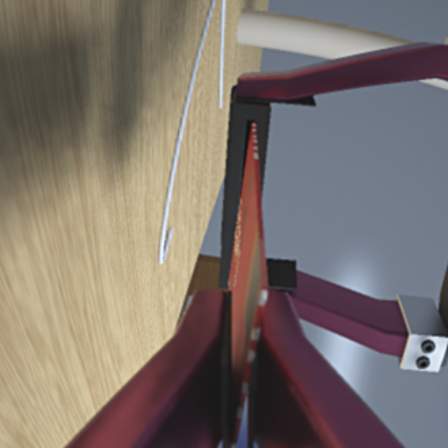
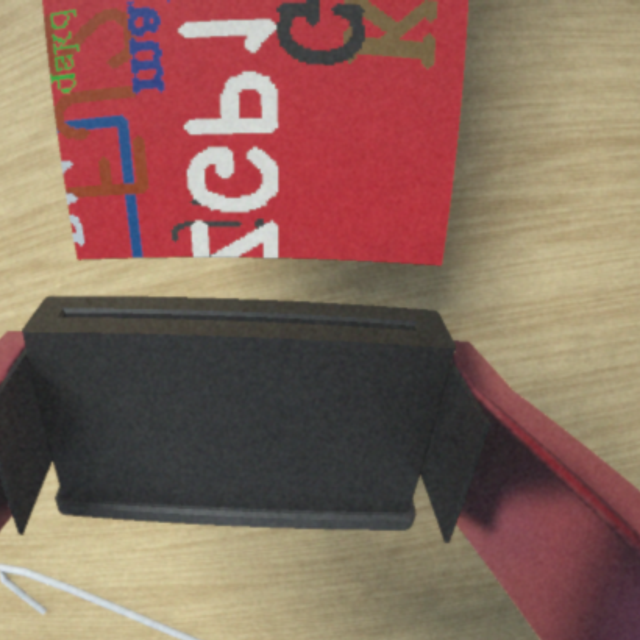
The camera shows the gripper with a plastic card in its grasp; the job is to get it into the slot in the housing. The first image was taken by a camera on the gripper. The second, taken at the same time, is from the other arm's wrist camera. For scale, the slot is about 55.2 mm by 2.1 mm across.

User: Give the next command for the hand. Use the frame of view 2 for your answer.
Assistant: Tilt the plastic card's tail end 3° right, pivoting on its leading end. Roll it 3° counterclockwise, as seen from its tail end. Shift the plastic card 2.3 mm left and 0.5 mm closer to the camera. Then guide it straight in.
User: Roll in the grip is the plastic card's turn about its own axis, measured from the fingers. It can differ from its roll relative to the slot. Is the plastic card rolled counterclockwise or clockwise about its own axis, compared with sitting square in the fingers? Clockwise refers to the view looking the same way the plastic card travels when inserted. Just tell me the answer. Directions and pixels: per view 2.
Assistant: clockwise
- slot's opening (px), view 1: (242, 203)
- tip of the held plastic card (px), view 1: (240, 207)
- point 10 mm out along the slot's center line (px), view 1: (242, 214)
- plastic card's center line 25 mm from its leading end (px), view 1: (240, 245)
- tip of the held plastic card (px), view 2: (255, 257)
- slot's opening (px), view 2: (237, 316)
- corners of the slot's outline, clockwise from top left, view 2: (66, 309), (413, 322), (416, 329), (62, 316)
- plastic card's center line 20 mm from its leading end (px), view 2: (252, 119)
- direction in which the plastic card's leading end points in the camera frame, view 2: [0.02, 0.78, 0.62]
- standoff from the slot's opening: 9.5 mm
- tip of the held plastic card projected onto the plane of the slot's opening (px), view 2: (252, 315)
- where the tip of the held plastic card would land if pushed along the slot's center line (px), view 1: (241, 196)
